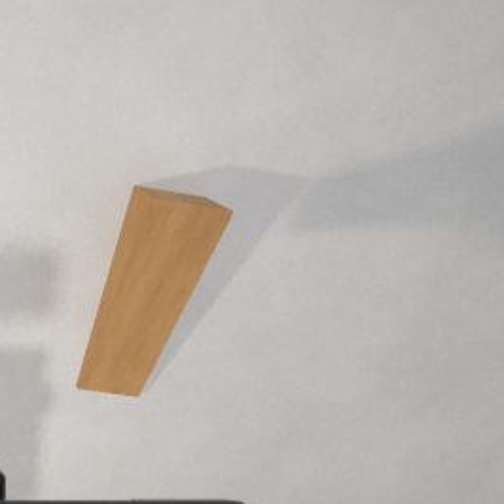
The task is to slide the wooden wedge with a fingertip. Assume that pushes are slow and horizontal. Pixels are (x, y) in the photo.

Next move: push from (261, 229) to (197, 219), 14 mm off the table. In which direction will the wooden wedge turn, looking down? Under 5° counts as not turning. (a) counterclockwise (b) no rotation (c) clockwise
a
